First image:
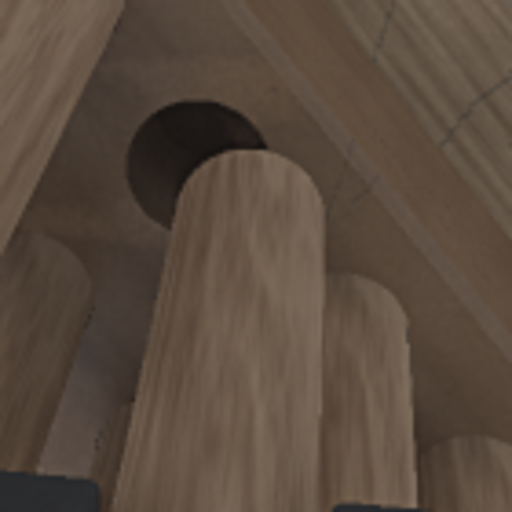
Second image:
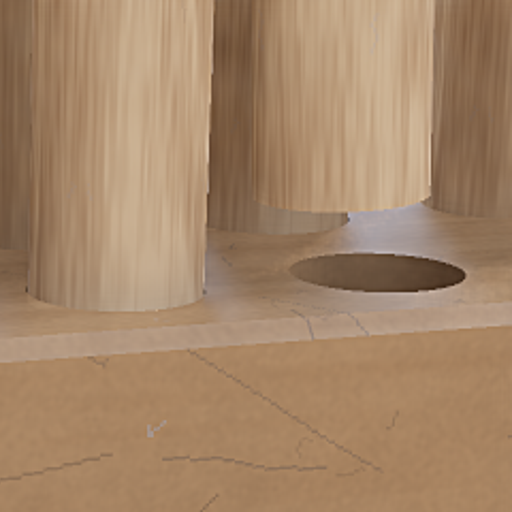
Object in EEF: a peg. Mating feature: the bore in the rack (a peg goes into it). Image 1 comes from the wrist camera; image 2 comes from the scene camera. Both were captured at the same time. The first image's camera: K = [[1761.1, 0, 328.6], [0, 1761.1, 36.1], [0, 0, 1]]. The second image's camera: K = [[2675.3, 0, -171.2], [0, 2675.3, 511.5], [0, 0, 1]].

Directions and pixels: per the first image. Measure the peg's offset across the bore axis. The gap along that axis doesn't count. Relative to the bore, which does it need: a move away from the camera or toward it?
toward
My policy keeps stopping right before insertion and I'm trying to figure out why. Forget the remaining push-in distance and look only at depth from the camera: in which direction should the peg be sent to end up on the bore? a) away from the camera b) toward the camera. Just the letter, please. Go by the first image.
b
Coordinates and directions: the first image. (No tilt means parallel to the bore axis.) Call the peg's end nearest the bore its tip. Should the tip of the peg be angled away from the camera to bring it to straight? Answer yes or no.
yes
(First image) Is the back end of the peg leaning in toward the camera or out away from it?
away
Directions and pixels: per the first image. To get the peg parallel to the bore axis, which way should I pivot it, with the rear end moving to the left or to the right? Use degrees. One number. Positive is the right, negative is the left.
-1
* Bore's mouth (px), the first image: (198, 168)
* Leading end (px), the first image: (250, 218)
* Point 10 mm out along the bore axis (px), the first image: (188, 207)
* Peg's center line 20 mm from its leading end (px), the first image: (238, 318)
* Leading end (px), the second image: (340, 194)
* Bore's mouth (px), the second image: (377, 272)
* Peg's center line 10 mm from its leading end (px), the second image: (341, 65)
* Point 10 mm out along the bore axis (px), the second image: (384, 148)
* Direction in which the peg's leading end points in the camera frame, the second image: [0.05, 0.95, 0.31]
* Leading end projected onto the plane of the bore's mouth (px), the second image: (335, 284)
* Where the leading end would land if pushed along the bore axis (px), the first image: (254, 189)
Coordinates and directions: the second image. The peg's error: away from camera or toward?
Toward the camera.
